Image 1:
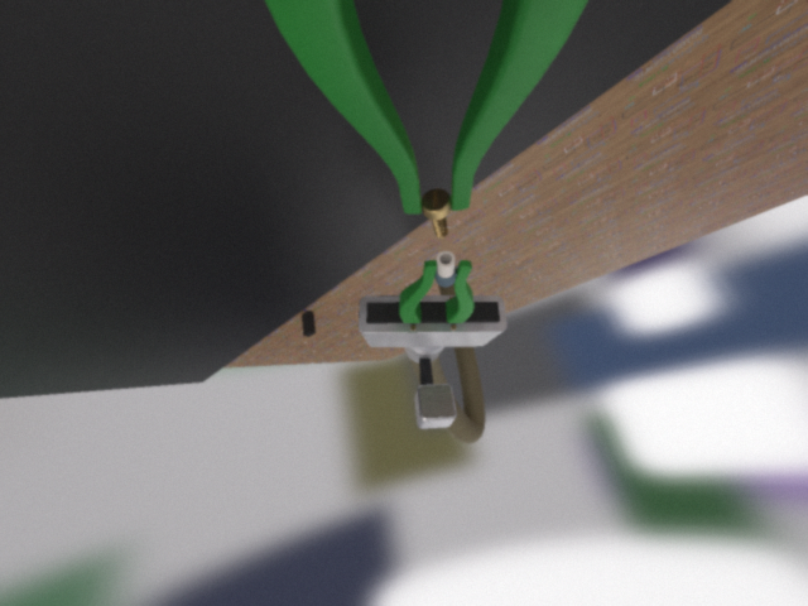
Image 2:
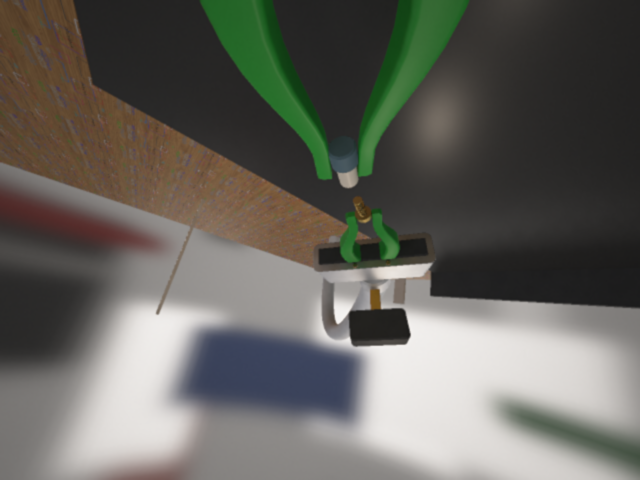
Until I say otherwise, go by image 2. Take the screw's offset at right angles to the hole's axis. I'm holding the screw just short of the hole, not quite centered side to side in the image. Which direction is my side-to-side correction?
Leftward.
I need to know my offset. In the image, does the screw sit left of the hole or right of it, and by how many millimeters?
Right of it, 2 mm
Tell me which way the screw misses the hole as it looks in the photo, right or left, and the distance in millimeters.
Right, 2 millimeters
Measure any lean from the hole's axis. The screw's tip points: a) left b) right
a
